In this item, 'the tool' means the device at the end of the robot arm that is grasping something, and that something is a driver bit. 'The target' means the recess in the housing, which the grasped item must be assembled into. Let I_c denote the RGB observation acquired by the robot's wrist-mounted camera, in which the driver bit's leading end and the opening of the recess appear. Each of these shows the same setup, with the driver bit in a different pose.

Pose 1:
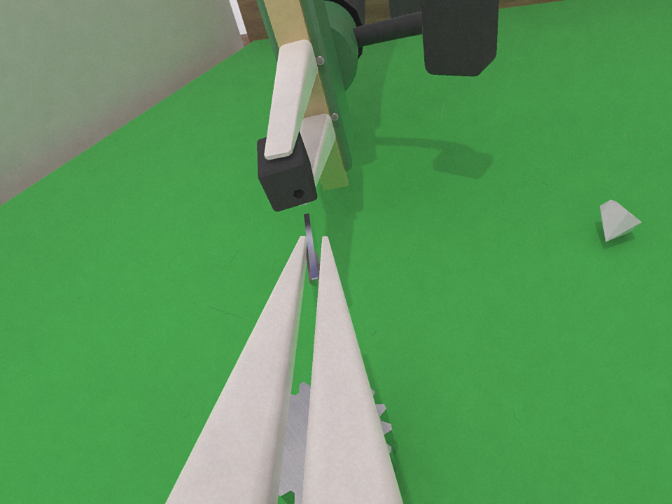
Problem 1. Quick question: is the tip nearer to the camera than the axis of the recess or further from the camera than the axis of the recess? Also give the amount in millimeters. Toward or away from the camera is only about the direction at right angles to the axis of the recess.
3.6 mm further
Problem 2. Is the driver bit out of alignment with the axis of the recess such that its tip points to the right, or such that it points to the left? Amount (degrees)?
1° right
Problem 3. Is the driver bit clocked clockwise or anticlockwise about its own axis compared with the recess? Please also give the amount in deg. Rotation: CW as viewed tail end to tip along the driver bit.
5° clockwise
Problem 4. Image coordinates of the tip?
[307, 217]
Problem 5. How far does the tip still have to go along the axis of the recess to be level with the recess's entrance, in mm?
11.5 mm

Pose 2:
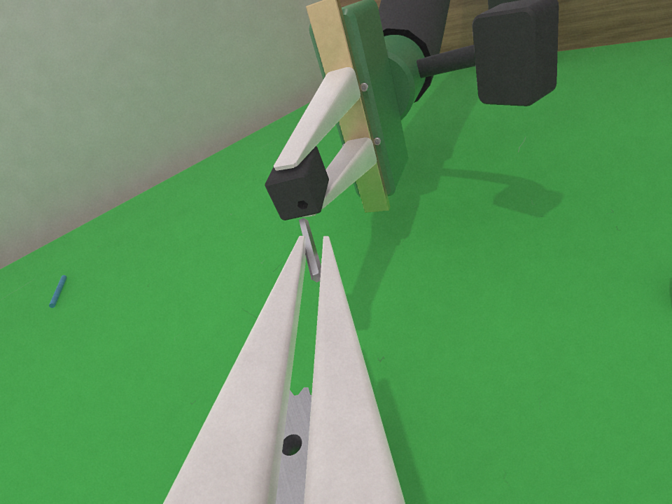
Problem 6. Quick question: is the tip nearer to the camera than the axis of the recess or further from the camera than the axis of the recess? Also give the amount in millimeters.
2.0 mm nearer
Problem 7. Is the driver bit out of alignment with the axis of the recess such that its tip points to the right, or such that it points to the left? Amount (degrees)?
15° left
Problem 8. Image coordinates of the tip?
[303, 222]
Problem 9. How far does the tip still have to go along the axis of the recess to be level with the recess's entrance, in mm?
14.6 mm

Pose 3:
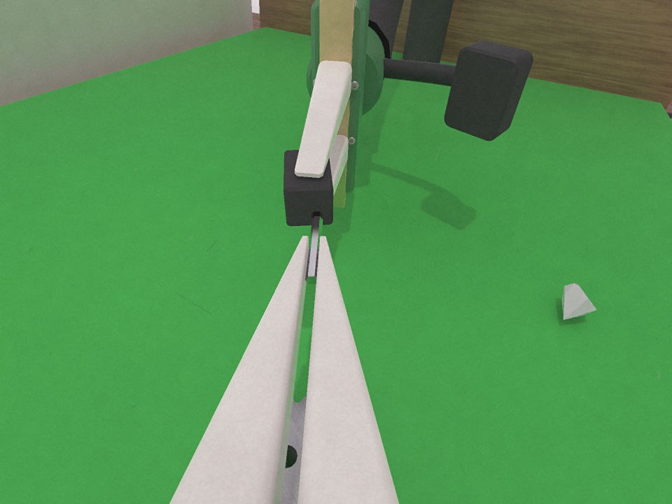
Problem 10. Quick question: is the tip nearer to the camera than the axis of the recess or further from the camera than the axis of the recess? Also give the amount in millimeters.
2.2 mm nearer
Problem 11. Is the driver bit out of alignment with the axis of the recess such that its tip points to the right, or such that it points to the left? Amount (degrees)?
5° right
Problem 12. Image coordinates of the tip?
[317, 219]
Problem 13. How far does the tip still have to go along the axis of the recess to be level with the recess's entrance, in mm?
5.4 mm

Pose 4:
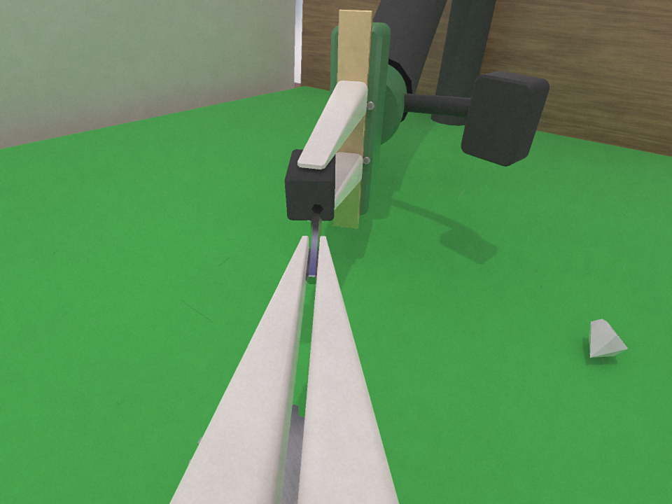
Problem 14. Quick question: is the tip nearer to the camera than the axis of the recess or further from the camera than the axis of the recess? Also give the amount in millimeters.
1.3 mm further
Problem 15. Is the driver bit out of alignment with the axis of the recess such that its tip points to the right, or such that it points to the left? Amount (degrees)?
1° left
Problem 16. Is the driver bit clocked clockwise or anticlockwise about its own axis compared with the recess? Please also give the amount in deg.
0°
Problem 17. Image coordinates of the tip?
[316, 219]
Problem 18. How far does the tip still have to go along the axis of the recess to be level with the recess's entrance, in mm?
6.2 mm

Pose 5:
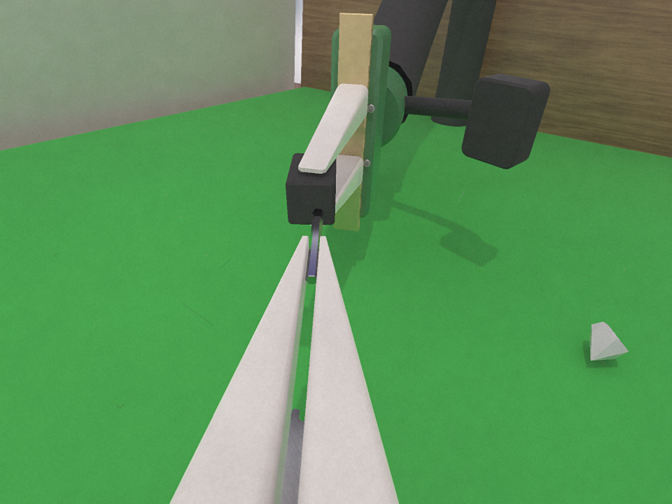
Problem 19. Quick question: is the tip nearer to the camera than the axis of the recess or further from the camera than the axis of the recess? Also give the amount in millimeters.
0.0 mm
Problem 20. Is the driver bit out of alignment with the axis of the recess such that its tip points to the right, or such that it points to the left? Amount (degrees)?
0°
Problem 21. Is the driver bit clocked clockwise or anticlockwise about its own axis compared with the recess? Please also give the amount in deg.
0°
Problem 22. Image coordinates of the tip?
[317, 219]
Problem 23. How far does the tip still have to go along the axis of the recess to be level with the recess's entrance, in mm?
5.2 mm

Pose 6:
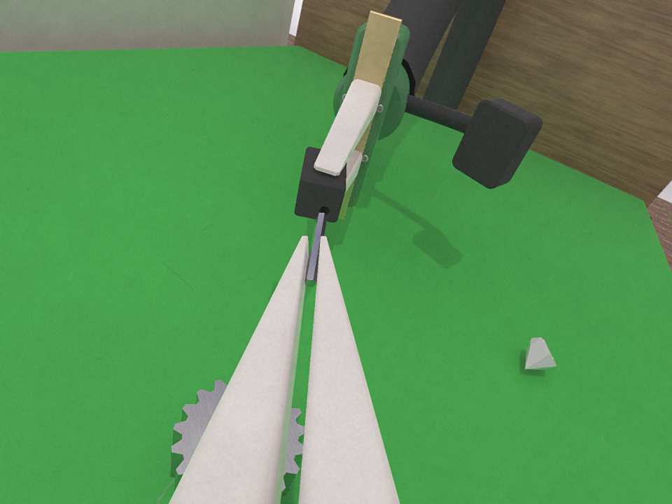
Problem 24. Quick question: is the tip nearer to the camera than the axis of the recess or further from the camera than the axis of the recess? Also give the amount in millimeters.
7.7 mm nearer
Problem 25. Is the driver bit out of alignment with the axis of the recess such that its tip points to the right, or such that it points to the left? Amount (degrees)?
3° right
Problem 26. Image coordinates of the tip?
[321, 216]
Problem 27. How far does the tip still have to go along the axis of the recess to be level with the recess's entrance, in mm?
14.6 mm

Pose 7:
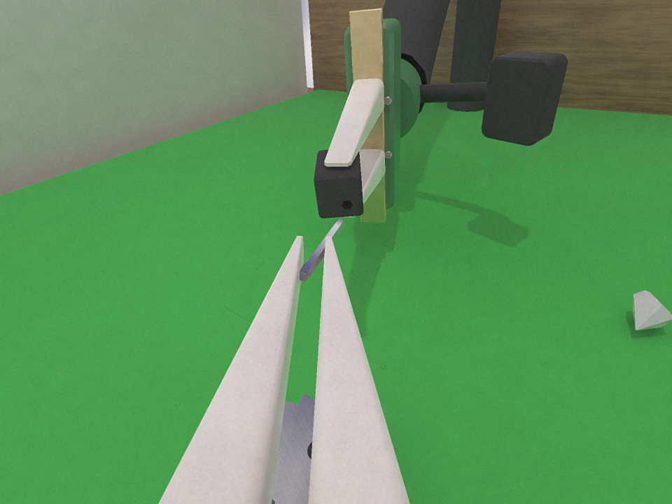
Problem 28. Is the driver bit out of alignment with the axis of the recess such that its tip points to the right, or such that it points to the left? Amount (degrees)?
20° right
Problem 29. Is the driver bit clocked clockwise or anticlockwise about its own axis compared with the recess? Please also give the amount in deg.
15° clockwise
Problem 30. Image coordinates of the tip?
[340, 222]
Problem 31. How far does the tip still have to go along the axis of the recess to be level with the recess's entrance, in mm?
14.3 mm

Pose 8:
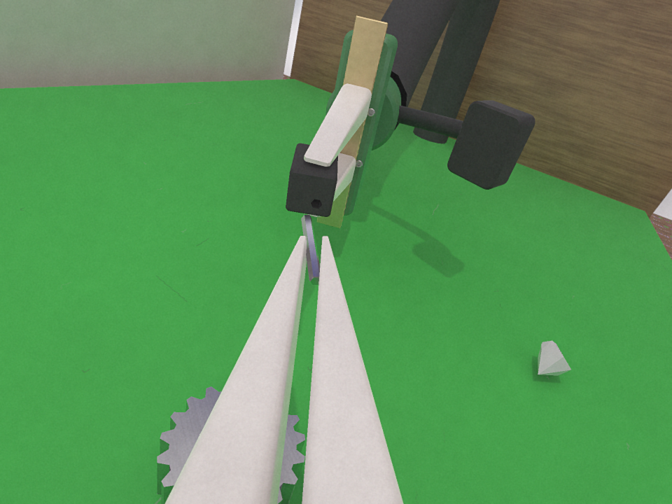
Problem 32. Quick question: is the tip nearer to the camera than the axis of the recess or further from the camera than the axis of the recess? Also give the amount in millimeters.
0.1 mm nearer
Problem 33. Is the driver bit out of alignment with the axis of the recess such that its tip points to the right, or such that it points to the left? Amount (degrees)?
9° left
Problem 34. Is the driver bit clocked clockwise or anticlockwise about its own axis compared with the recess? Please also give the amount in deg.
1° anticlockwise
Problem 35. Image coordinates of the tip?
[306, 218]
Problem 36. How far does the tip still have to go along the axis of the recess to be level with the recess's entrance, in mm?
12.9 mm
